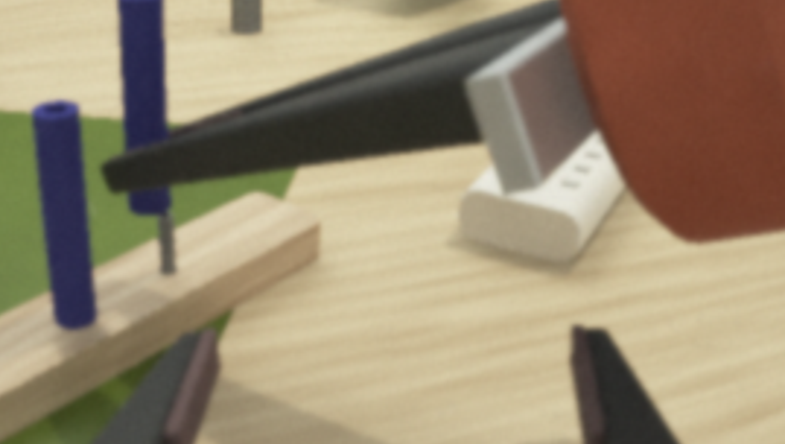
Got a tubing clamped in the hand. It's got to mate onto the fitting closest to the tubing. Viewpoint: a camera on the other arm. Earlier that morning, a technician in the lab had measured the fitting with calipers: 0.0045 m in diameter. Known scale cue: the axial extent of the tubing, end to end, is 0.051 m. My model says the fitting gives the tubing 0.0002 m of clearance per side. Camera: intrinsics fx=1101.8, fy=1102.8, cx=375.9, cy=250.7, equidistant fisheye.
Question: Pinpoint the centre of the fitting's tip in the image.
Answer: [165, 214]

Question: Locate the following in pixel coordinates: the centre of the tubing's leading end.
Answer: [150, 207]

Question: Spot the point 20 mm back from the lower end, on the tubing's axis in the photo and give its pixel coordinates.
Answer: [145, 127]

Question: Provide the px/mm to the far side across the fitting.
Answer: 1.9

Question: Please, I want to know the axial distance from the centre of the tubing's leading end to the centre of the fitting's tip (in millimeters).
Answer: 4.6 mm

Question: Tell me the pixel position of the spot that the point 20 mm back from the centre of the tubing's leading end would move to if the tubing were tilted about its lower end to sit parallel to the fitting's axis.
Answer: [145, 127]

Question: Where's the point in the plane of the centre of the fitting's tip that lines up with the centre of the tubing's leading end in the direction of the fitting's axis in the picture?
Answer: [151, 224]
